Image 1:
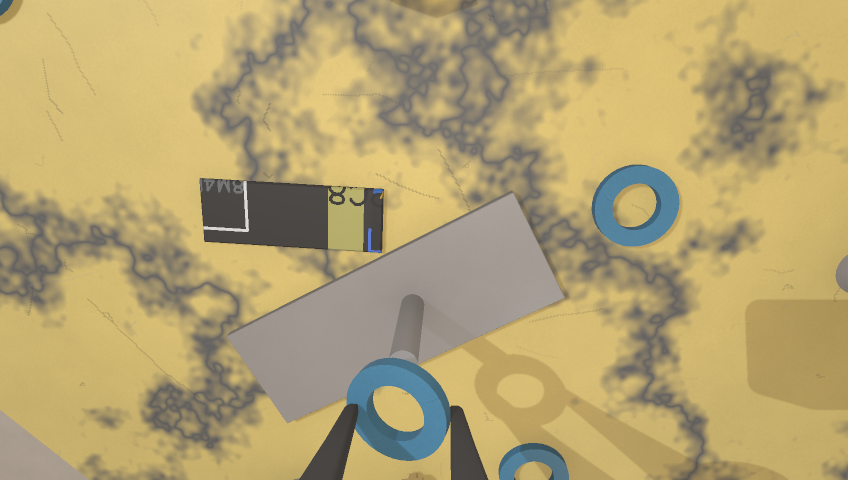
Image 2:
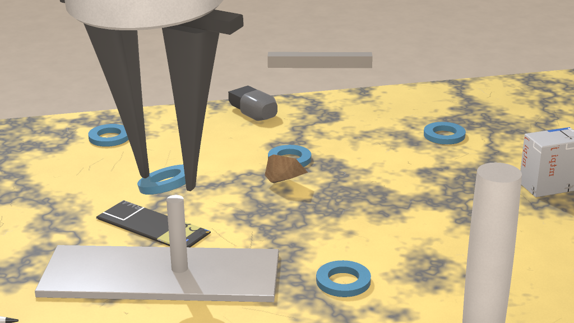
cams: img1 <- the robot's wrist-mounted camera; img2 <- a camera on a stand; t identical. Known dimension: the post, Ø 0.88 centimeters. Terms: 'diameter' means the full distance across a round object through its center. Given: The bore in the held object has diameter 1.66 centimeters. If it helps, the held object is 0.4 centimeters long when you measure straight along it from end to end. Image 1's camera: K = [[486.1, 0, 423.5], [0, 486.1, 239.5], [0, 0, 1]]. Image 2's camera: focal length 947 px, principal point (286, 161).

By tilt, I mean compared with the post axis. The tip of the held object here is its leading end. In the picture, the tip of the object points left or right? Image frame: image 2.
right

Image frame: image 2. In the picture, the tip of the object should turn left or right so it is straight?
left

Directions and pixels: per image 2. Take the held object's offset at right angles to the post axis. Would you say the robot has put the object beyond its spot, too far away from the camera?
No

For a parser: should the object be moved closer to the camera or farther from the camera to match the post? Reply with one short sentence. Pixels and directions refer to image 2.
It should be moved farther from the camera.

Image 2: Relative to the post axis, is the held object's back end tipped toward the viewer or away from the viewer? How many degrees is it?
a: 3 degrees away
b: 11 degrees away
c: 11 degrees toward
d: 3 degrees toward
b

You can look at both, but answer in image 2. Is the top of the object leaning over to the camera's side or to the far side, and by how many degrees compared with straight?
To the far side, 11 degrees.
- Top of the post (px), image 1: (402, 363)
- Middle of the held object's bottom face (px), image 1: (400, 405)
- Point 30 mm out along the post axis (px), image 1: (391, 430)
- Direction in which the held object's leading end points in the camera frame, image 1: [0.33, -0.26, 0.91]
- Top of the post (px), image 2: (174, 199)
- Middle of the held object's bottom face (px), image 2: (167, 183)
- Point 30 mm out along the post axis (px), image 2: (171, 146)
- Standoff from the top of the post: 12.0 mm
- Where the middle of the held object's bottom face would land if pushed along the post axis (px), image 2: (168, 203)
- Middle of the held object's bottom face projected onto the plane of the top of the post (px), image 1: (404, 380)

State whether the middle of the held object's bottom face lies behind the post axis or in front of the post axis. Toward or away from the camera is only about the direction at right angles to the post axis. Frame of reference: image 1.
Behind

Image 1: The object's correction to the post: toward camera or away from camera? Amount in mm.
Toward camera, 5.5 mm.

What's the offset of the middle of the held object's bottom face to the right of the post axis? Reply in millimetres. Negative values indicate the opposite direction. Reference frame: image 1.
+1.2

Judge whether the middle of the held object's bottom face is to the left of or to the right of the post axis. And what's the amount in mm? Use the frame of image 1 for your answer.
1.2 mm right
